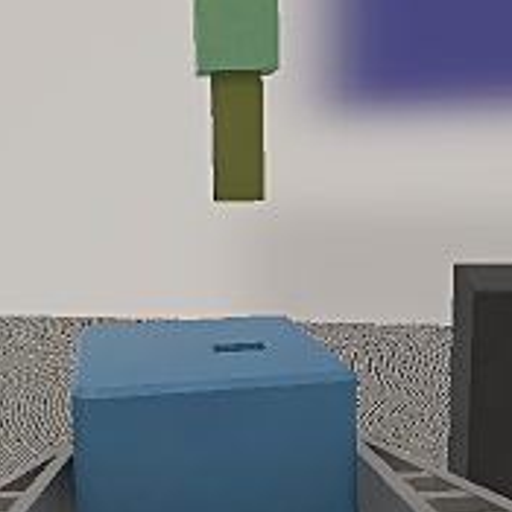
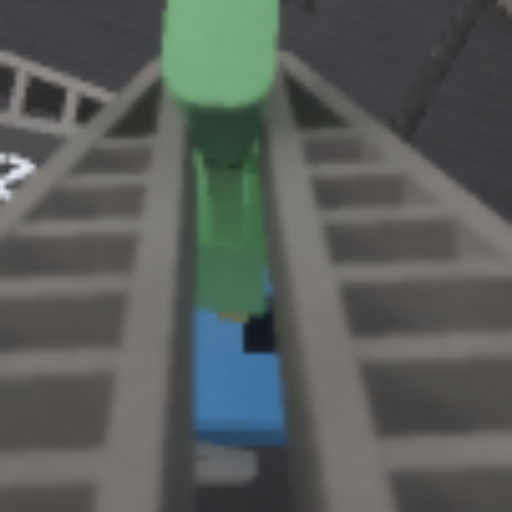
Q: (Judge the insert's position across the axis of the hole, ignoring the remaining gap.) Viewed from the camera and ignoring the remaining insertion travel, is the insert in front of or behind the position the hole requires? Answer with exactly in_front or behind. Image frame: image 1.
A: in_front
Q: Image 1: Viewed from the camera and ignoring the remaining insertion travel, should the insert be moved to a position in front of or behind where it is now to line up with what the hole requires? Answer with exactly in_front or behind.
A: behind
